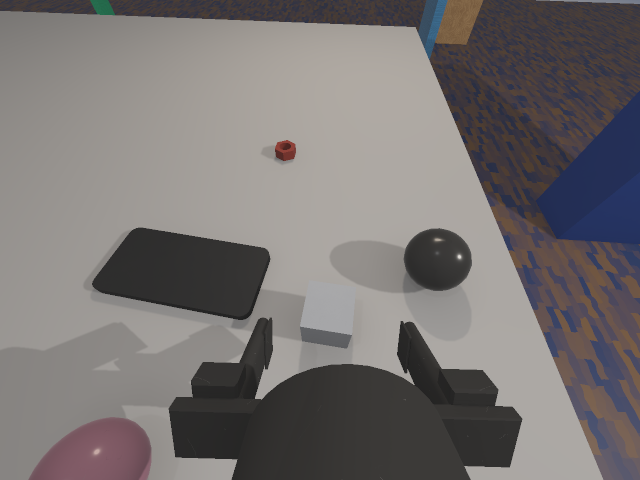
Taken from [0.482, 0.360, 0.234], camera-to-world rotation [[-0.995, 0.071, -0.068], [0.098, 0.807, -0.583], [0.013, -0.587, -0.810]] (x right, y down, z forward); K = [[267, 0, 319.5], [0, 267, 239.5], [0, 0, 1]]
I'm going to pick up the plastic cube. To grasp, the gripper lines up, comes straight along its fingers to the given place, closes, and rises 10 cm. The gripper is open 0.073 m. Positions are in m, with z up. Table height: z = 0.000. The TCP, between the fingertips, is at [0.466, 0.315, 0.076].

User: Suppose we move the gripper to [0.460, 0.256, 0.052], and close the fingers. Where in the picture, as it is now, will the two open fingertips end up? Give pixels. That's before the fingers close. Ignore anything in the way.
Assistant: [284, 266] and [377, 268]

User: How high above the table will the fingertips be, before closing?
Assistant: 0.052 m

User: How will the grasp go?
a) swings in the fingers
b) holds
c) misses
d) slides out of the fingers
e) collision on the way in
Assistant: c
